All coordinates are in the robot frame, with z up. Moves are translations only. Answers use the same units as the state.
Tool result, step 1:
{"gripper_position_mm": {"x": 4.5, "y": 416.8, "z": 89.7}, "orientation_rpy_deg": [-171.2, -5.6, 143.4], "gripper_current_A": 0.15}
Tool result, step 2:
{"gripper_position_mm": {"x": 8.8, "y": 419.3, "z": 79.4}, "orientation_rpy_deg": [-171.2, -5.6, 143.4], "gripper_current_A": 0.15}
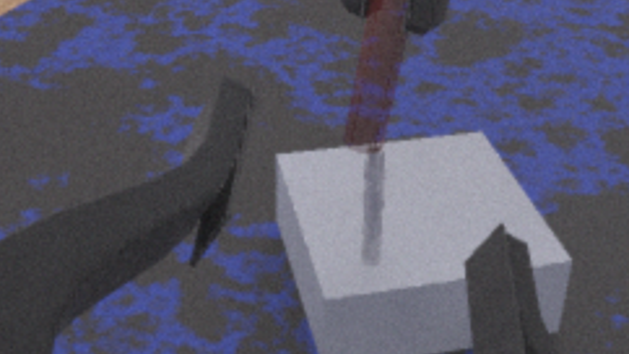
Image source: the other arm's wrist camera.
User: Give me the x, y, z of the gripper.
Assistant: {"x": 8.8, "y": 419.3, "z": 79.4}
